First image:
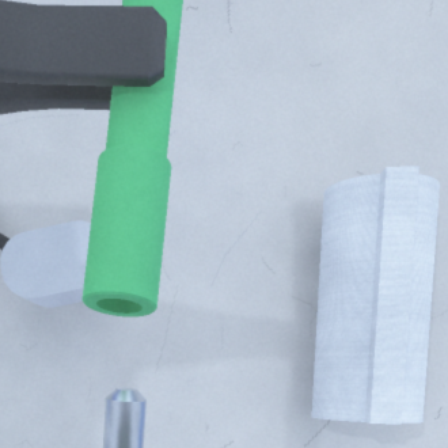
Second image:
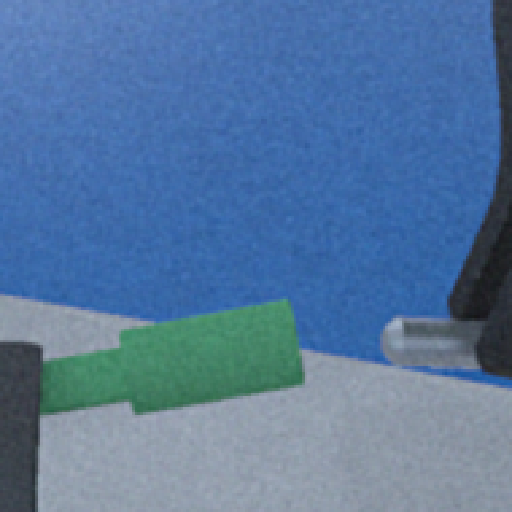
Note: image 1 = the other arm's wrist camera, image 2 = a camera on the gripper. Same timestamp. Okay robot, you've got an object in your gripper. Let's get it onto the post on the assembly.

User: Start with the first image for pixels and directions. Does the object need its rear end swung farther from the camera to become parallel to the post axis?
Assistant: No
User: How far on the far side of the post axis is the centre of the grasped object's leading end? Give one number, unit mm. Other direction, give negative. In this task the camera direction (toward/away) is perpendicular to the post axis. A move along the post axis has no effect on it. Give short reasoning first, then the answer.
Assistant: The first image: leading end at [119, 306], post at [126, 389]
The second image: leading end at [297, 342], post at [384, 340]
Let g be the gap along the axis, d the offset away from the first image's camera, and s the offset to the right in the first image
s ≈ -1.8 mm
In the first image it looks 12.0 mm out along the axis: 0.99 g + 0.11 d = 12.0
In the second image it looks 0.6 mm across the axis (down is positive): 0.87 d - 0.5 s = 0.6
Solving: g = 12.2 mm, d = -0.3 mm
Answer: -0.3
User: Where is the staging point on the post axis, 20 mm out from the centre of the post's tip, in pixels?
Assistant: [134, 250]
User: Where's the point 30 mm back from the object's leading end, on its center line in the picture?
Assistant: [140, 112]
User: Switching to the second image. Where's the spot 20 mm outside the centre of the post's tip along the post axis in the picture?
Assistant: [233, 334]
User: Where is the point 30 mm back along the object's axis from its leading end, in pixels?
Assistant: [64, 384]
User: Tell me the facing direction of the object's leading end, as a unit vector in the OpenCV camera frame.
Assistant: [0.96, -0.18, -0.20]
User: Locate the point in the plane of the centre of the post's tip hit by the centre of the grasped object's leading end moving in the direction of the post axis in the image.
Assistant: [388, 345]
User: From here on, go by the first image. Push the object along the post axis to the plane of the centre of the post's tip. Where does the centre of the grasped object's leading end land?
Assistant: [114, 388]
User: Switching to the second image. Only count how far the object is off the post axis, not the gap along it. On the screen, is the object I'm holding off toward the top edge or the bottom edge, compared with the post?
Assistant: bottom
